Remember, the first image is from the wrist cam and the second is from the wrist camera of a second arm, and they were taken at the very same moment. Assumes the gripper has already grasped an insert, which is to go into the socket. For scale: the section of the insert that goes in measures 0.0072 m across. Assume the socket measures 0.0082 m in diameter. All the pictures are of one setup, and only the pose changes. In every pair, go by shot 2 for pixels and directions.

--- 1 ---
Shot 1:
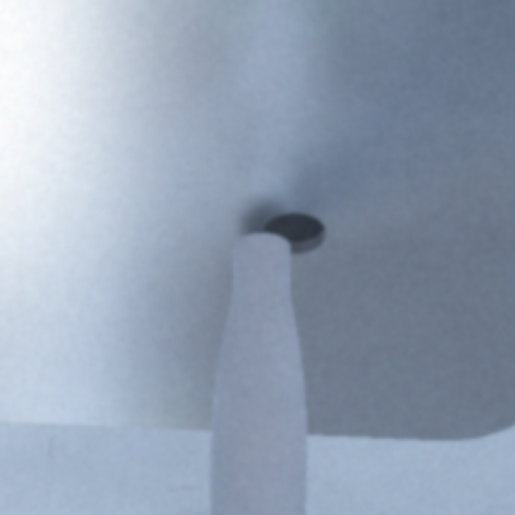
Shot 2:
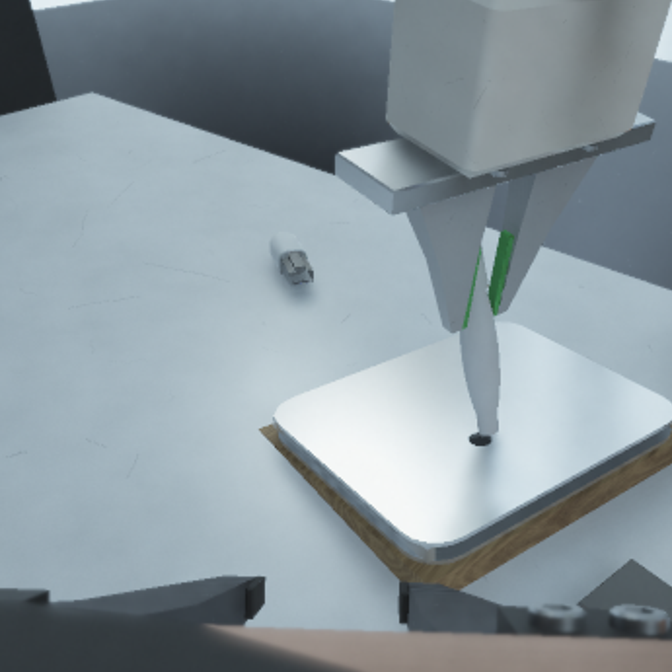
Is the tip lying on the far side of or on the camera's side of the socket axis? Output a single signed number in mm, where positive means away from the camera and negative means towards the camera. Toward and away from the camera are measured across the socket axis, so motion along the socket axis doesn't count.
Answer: +3

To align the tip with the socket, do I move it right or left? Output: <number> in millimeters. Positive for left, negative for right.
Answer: +3

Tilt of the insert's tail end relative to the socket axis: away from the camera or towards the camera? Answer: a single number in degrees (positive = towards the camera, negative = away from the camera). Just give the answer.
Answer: -7

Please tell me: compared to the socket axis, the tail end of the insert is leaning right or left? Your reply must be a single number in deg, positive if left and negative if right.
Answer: +8
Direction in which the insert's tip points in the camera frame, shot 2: [0.14, 0.85, 0.51]

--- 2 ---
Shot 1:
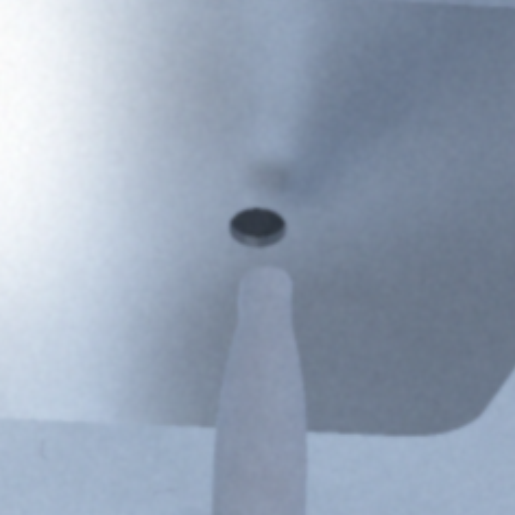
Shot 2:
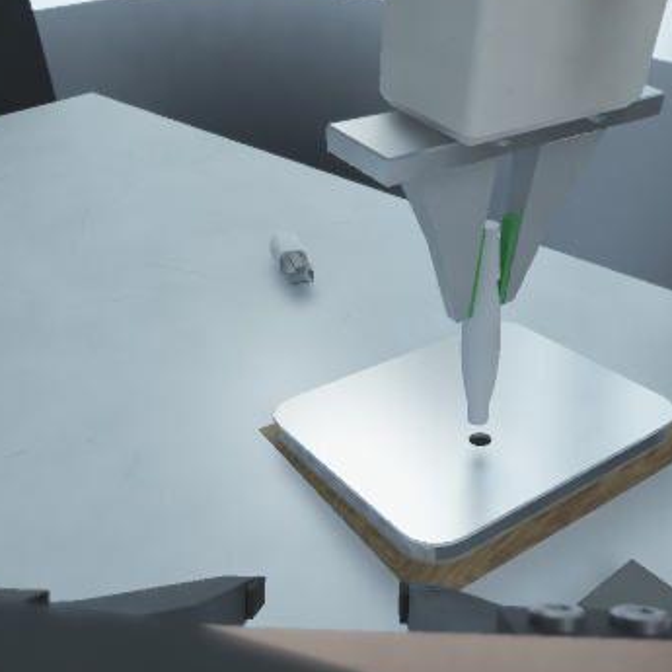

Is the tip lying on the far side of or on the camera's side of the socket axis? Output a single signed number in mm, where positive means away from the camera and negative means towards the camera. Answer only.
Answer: -1

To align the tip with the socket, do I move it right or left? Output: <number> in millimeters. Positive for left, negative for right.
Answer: -1

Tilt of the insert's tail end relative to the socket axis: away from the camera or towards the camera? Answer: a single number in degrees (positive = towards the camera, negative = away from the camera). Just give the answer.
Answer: 0

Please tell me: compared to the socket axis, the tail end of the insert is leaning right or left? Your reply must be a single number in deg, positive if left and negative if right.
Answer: 0
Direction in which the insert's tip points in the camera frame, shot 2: [0.01, 0.78, 0.63]

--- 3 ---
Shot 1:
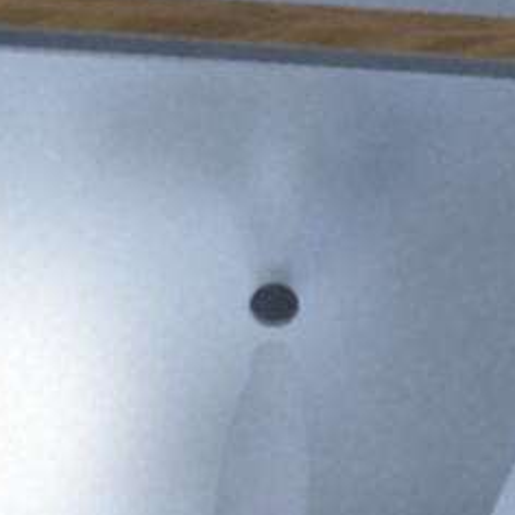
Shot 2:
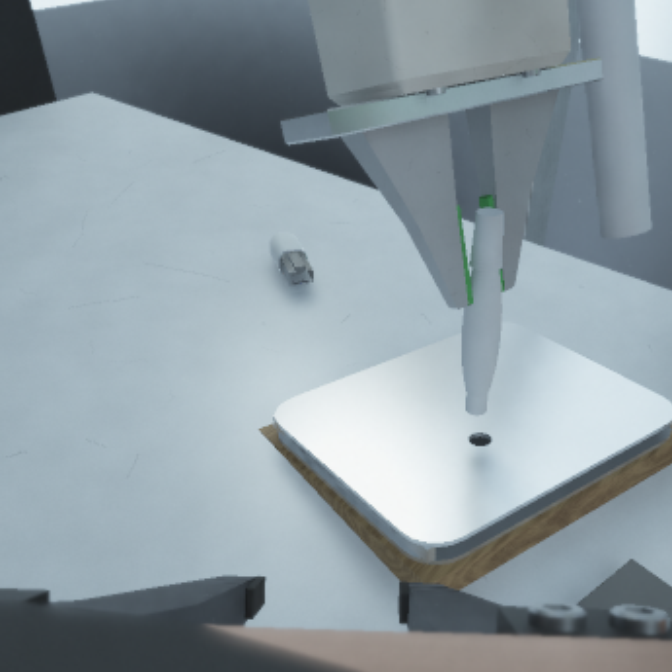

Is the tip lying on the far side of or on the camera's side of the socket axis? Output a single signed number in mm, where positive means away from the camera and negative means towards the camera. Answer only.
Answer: +2

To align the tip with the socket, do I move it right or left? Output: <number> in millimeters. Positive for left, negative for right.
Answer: -2

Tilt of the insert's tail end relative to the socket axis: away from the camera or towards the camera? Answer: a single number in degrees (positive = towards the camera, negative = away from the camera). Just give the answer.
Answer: -2

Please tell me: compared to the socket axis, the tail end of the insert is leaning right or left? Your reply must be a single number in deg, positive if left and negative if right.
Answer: -2
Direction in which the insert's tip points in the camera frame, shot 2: [-0.02, 0.80, 0.61]

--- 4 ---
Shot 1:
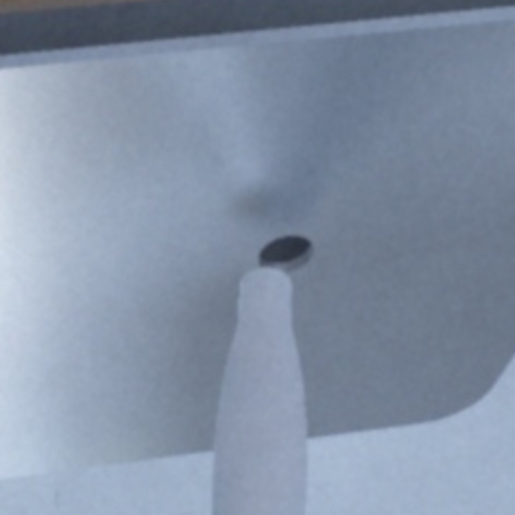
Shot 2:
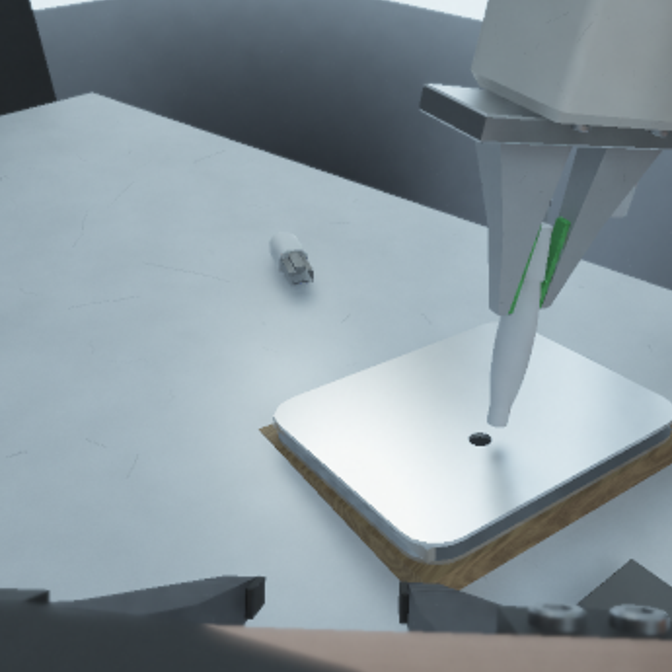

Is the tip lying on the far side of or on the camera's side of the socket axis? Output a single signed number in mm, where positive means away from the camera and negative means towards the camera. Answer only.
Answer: +1

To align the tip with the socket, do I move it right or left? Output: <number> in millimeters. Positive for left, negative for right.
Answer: +5

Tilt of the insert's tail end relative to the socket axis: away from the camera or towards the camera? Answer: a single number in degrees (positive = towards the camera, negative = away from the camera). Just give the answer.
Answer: -8

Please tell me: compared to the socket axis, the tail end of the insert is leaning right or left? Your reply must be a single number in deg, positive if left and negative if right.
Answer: -8
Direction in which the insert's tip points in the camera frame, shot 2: [-0.14, 0.84, 0.52]

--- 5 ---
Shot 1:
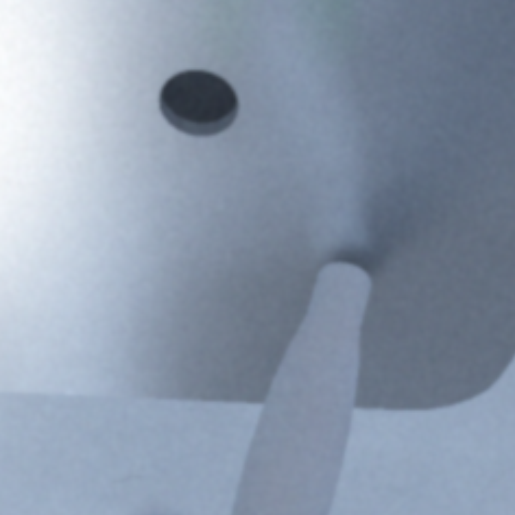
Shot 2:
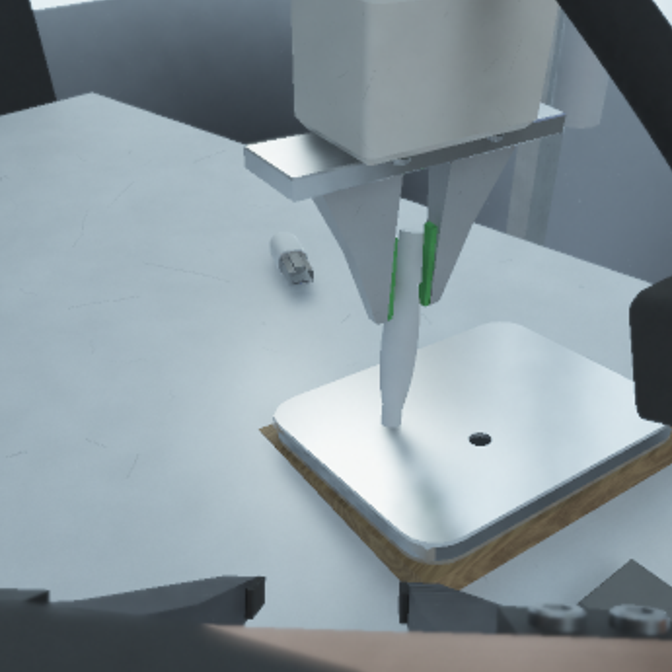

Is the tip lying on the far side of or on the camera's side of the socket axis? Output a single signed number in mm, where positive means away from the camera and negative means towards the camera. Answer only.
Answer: +8

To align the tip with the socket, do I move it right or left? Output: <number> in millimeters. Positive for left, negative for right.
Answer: -31

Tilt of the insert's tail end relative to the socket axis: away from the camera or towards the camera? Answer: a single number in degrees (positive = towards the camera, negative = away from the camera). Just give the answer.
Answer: -12

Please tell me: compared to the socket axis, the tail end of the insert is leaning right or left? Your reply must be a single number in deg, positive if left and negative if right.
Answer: -7
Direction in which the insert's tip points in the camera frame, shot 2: [-0.12, 0.89, 0.45]
